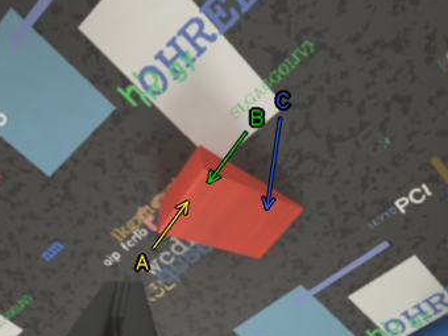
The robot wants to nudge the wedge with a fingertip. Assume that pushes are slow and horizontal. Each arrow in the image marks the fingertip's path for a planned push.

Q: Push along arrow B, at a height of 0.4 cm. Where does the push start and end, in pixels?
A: From [245, 132] to [208, 182]

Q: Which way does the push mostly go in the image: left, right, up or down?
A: down

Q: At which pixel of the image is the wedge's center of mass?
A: [218, 205]

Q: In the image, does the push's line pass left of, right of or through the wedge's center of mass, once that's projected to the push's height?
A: Left of it

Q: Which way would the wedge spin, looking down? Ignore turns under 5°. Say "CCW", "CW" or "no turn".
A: CCW
